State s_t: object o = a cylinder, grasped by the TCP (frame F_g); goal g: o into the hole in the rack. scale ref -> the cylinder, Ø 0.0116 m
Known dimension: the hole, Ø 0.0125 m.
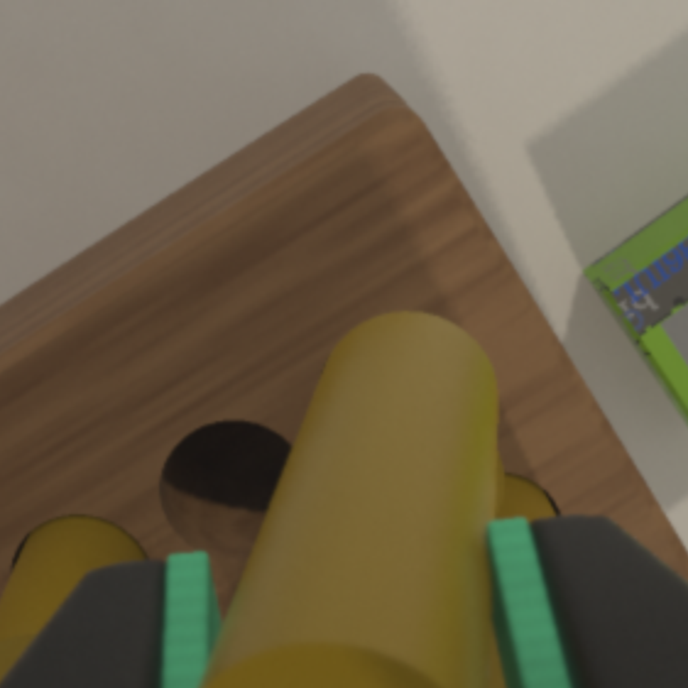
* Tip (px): (408,397)
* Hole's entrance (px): (234,491)
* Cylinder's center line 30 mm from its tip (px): (361,623)
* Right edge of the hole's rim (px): (310,487)
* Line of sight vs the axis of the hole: 21°
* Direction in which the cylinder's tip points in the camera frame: [0.10, -0.22, 0.97]
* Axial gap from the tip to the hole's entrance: 23.2 mm
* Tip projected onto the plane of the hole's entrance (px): (384,313)
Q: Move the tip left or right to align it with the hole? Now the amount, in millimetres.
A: Left, 12.9 mm
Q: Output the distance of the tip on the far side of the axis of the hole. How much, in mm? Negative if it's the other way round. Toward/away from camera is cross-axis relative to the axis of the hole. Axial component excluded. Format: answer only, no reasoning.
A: -14.5
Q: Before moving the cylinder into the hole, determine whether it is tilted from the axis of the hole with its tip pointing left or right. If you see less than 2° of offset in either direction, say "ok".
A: Right
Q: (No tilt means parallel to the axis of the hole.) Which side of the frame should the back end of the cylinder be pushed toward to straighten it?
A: Right
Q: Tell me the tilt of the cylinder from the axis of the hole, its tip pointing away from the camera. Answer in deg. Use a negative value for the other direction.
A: -3
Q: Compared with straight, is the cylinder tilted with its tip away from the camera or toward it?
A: It's tilted with its tip toward the camera.
